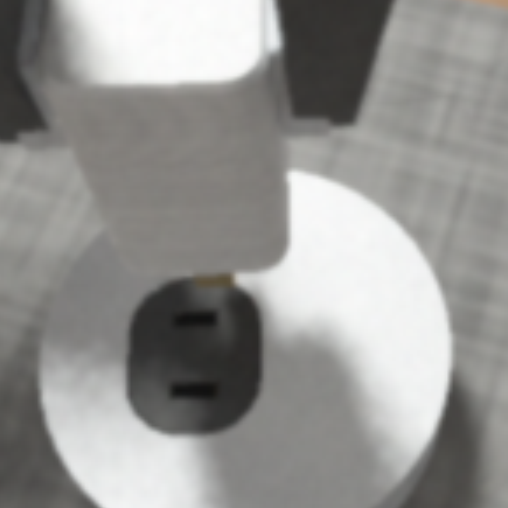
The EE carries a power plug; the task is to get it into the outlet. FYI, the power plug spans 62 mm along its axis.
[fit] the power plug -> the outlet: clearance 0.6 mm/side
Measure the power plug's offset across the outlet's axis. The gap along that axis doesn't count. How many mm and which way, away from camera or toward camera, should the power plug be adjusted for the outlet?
11.6 mm toward the camera.
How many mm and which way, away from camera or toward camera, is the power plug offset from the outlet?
11.6 mm away from the camera.
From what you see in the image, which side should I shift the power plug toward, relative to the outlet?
The left
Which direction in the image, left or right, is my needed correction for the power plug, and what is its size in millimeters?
Left, 9.1 mm
